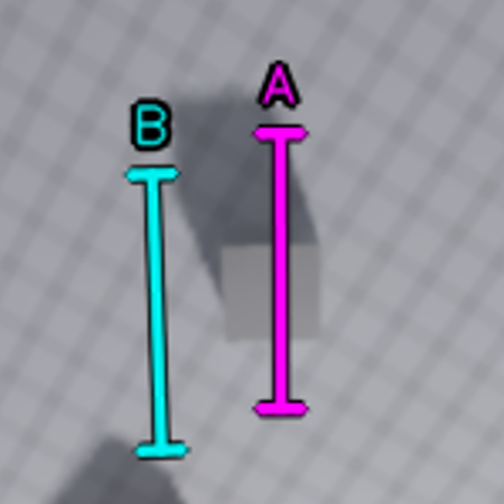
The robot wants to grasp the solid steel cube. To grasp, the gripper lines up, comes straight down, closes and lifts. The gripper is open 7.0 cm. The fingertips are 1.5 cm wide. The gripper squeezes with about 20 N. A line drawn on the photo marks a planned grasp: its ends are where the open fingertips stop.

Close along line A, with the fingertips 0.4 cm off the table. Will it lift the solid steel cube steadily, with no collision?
Yes.
